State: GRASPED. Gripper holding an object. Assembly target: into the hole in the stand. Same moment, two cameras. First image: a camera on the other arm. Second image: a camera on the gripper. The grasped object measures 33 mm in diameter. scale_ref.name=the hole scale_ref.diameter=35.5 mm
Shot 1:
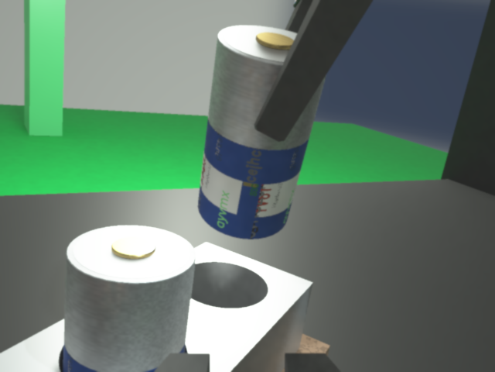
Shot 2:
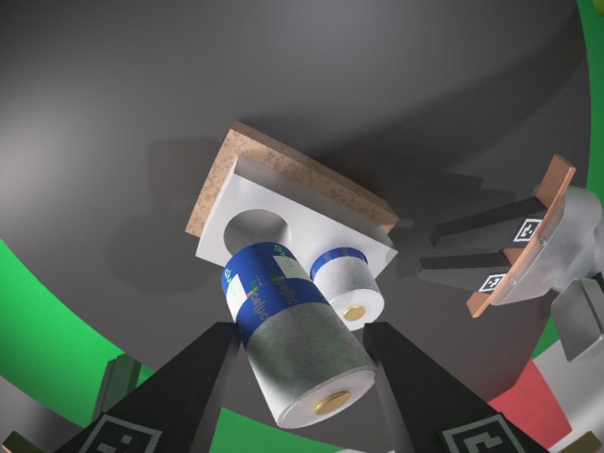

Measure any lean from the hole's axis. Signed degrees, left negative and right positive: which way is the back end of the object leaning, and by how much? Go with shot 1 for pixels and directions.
+2°
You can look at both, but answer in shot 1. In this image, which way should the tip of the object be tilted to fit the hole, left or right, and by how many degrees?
Right, 2 degrees
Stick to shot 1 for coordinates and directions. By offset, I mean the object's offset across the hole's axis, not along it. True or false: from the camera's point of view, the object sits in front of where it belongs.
True
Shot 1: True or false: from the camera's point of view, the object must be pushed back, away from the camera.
True
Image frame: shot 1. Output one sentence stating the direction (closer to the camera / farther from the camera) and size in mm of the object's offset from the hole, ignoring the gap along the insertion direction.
The object is 1.0 mm closer to the camera.
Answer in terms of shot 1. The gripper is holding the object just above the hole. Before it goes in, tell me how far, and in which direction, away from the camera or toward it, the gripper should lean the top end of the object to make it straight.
18 degrees, away from the camera
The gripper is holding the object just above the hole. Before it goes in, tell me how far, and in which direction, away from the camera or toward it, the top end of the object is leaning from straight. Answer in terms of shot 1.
18 degrees, toward the camera
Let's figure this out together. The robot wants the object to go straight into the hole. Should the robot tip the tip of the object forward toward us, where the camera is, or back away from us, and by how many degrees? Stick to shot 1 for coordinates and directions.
Forward toward us, 18 degrees.
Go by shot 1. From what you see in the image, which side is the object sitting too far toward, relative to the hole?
The right
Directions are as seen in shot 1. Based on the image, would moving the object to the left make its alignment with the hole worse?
No
